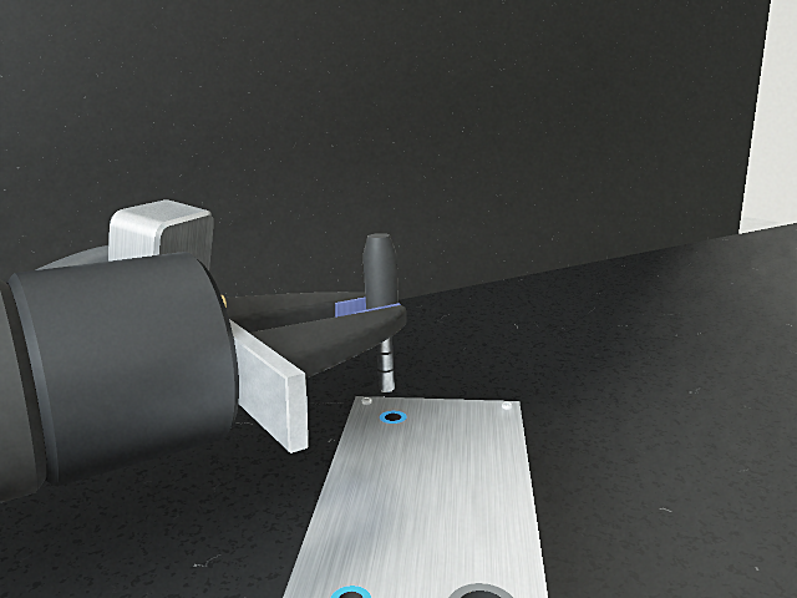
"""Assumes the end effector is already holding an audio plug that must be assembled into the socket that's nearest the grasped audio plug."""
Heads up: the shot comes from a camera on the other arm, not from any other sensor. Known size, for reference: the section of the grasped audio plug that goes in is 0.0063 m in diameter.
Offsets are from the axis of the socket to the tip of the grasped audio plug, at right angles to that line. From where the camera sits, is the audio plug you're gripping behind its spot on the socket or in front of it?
Behind

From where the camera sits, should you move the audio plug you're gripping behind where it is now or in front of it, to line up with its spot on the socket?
In front

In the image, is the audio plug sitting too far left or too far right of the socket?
Left

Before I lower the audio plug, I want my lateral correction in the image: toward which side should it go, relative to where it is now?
The right.

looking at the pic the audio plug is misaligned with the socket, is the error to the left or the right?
to the left

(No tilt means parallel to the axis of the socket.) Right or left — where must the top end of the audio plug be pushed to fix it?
It must be pushed to the right.
